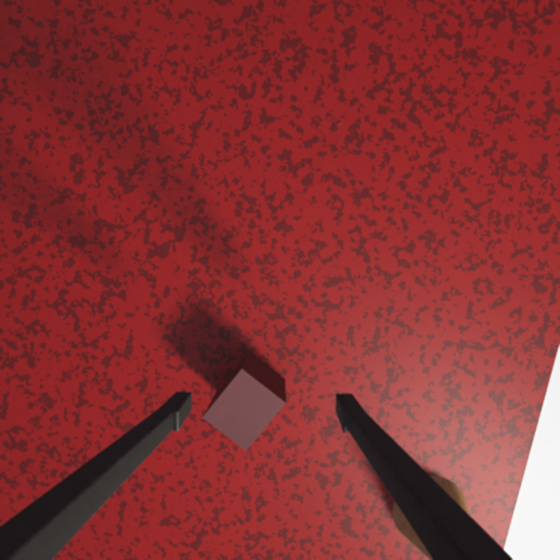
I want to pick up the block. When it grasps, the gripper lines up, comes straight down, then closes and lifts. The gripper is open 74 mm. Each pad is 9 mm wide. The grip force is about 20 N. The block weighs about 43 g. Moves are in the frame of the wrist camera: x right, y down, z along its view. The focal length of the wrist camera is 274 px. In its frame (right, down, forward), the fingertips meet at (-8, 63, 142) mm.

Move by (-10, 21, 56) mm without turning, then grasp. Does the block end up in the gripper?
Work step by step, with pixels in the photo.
Open fingertips: (202, 396) and (305, 397)
Their height above the table: 8 mm
Way in: clear.
The fingers overlap it by 27 mm from their tips.
Width at the pads: 46 mm
Once gripped, the pads press on it about 15° from head-on.
Weight: about 43 g
Center of mass: (247, 396), 7 mm horizontally from the middle of where it's gripped
The pads can hold that.
Answer: Yes

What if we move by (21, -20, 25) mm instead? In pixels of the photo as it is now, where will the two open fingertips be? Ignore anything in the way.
(239, 350) and (362, 351)

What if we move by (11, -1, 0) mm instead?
(213, 398) and (356, 400)
